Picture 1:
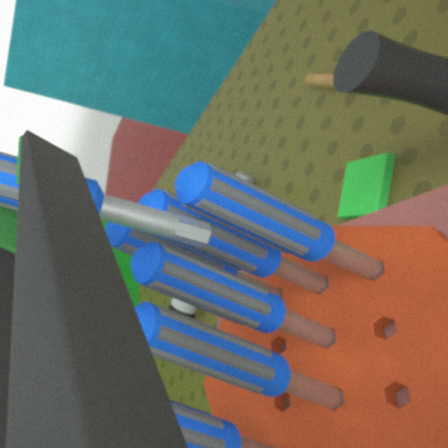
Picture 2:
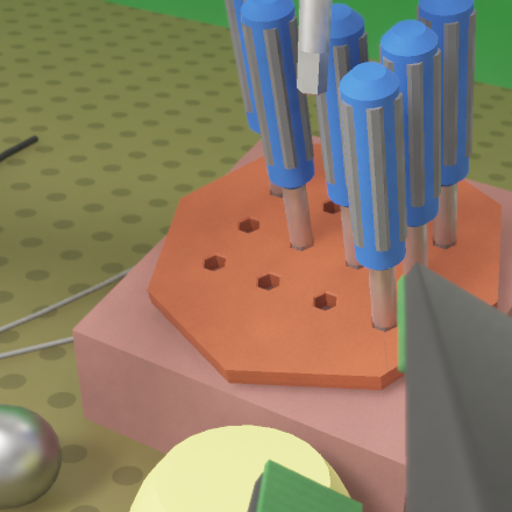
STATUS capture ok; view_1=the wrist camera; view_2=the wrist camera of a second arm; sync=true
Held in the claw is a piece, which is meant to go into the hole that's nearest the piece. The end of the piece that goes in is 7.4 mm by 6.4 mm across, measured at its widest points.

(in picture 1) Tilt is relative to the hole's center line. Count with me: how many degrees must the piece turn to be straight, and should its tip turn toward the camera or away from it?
13 degrees, away from the camera.
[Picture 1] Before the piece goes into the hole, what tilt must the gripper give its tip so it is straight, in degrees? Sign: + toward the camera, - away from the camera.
-13°
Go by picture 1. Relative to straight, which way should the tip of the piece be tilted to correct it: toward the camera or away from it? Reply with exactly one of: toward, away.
away
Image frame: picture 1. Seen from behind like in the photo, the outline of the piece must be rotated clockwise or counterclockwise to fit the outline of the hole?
clockwise
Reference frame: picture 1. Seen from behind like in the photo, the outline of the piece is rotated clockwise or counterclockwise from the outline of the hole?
counterclockwise
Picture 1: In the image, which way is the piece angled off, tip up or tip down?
Tip up
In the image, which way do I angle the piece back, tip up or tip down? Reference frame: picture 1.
Tip down
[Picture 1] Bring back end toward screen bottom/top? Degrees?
Toward screen top, 9°
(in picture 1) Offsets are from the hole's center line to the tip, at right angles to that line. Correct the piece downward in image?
Yes
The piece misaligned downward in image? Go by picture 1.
No
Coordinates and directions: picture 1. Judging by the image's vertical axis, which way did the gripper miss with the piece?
Up
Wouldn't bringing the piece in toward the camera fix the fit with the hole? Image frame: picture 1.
Yes
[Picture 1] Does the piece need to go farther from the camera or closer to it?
Closer to the camera, by 2.4 mm.
